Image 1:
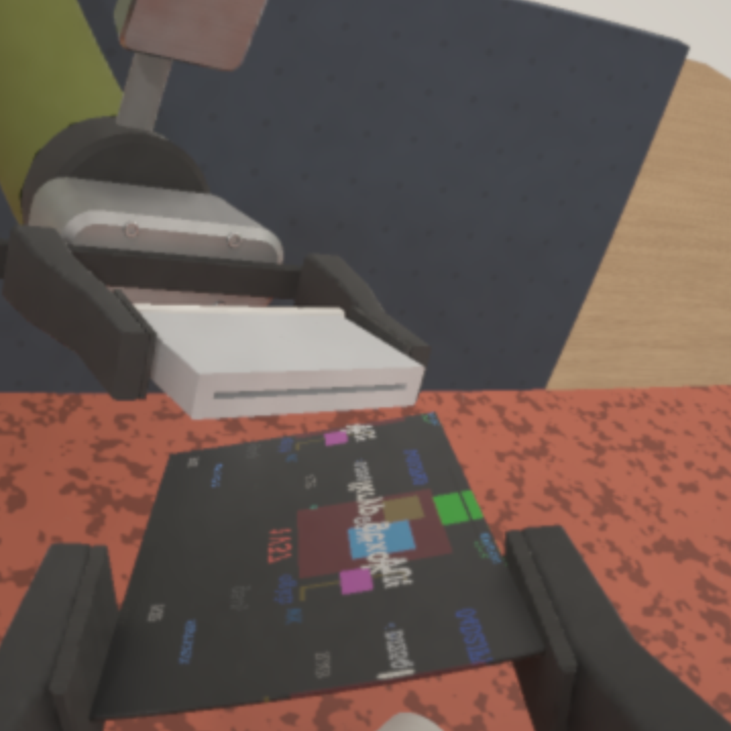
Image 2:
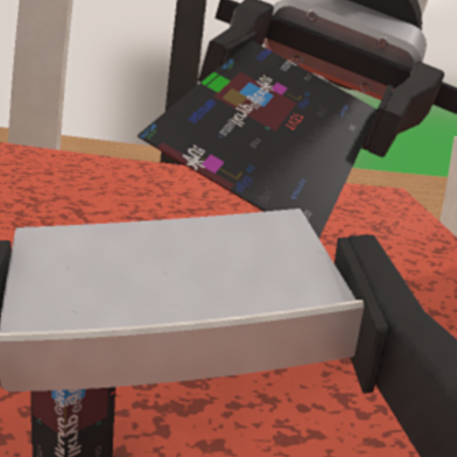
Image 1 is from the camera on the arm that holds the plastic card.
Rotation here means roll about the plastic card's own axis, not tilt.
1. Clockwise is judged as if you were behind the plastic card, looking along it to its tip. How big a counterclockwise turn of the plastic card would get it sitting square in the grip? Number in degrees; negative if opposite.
-8
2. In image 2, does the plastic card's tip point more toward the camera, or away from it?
toward
